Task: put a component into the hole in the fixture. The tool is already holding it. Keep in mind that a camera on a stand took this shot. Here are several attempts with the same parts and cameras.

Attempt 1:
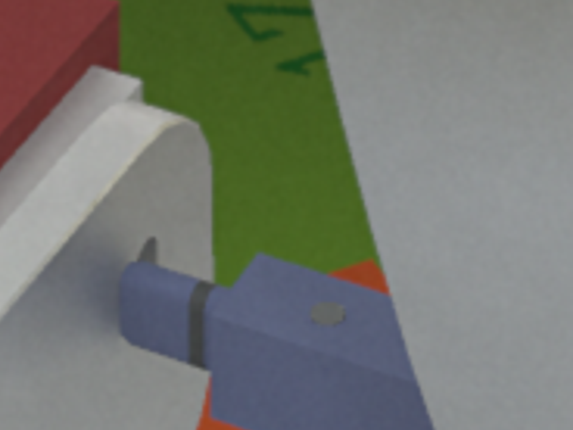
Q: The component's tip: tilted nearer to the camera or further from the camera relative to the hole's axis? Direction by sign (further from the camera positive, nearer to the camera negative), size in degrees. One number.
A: 0.0

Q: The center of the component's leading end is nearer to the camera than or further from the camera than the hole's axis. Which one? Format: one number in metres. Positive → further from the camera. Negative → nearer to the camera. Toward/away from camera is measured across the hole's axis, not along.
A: -0.0040

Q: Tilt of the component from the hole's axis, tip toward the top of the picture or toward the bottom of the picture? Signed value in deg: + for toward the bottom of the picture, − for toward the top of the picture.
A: 0.0

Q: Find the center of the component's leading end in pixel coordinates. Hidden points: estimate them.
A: x=127, y=299

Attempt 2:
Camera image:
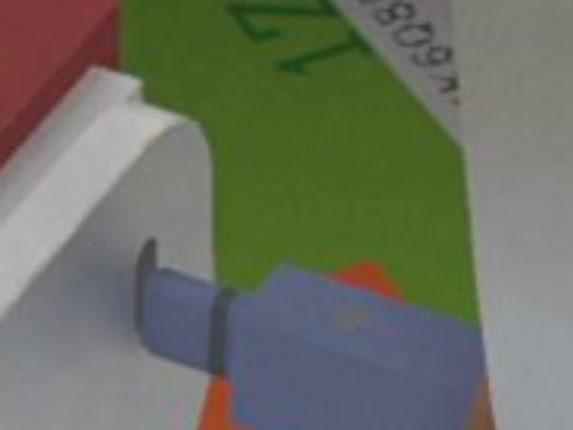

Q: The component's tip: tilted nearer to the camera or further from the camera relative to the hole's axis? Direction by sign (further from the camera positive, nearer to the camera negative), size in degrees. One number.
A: -0.2

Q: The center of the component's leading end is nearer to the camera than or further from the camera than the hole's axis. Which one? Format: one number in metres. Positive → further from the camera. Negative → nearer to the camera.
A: 0.0021

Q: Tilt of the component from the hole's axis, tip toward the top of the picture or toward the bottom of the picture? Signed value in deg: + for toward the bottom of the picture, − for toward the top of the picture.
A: -0.1

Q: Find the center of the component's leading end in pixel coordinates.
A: x=148, y=307

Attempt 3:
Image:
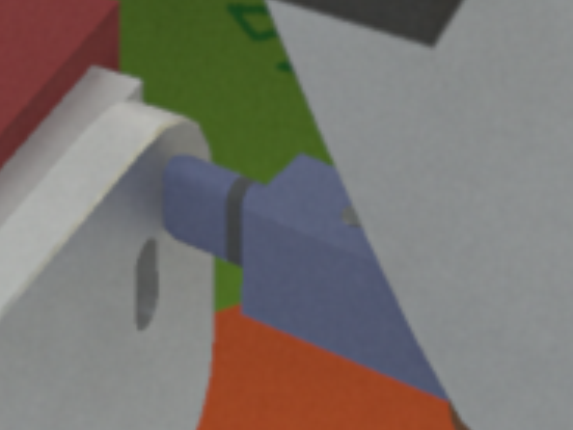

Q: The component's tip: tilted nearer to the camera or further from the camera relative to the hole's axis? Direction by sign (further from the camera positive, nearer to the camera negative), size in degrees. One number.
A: 5.5

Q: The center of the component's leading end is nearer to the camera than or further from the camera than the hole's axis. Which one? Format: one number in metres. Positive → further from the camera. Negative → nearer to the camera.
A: -0.0023

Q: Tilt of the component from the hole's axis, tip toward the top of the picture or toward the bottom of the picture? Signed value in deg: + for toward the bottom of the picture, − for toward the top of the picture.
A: -4.2

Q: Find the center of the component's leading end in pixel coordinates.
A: x=172, y=192

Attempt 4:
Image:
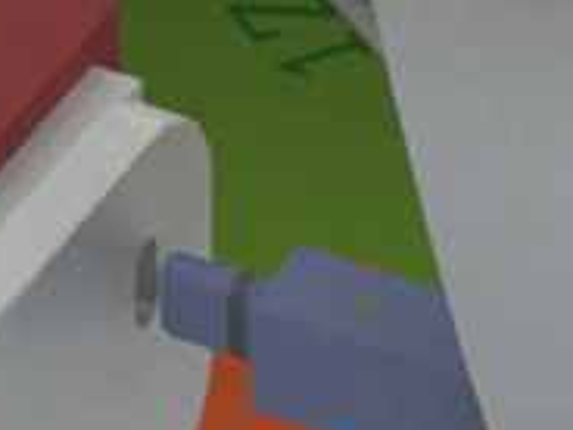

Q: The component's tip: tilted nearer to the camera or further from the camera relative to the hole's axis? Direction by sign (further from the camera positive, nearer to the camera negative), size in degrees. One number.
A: 0.0

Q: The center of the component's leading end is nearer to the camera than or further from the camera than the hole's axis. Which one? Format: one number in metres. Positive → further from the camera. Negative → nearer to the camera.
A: 0.0000

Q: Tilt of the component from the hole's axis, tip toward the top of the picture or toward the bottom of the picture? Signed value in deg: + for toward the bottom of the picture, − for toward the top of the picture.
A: 0.0

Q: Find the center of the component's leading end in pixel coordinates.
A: x=167, y=291
